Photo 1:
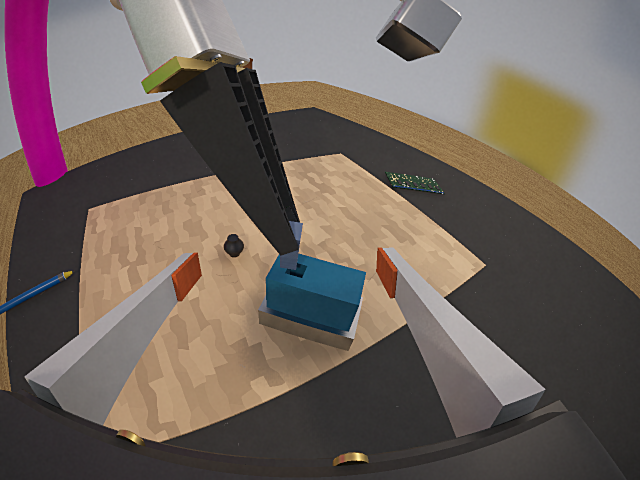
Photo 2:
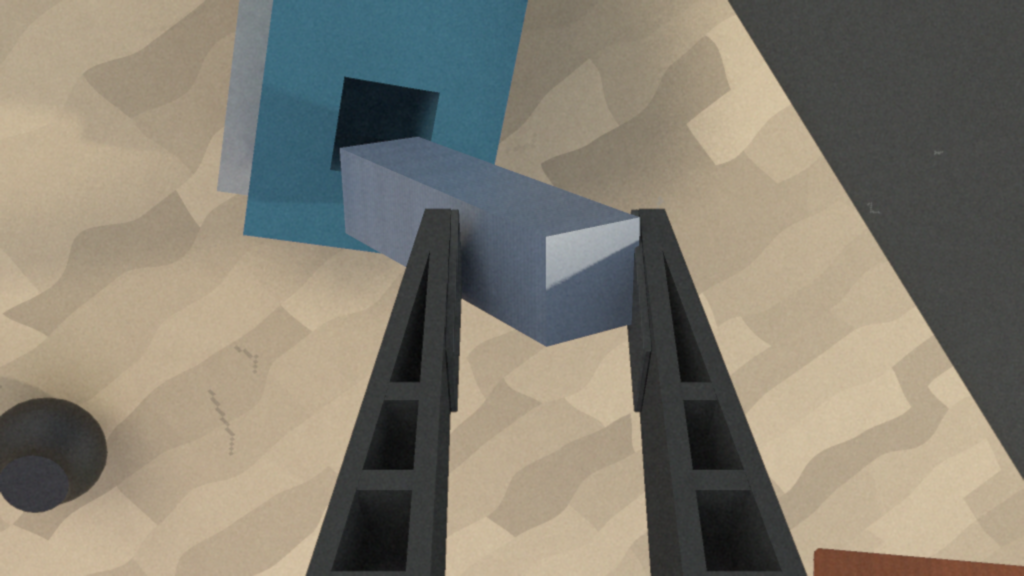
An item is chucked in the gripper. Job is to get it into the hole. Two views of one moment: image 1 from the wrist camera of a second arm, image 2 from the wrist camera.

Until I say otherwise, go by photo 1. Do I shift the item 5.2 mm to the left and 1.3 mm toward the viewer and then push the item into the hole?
No. That move goes the wrong way. Tilt the item's tail end 23° away from the viewer, pivoting on its tip. Turn it 12° clockwise, as seen from its tail end. Move the item 5.2 mm to the right and 1.3 mm toward the viewer. Then slide it straight in.
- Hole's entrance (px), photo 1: x=296, y=269
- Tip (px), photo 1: x=289, y=261
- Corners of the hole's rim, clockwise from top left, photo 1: x=290, y=261, x=307, y=265, x=302, y=278, x=284, y=273
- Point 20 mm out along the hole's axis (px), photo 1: x=298, y=248
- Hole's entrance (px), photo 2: x=384, y=131
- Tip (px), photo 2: x=382, y=184
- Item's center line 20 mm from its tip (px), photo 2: x=462, y=221
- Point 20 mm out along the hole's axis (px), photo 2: x=397, y=173
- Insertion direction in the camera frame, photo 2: [-0.17, -0.37, 0.91]
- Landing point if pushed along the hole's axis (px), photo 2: x=378, y=171
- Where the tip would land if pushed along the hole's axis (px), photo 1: x=288, y=267
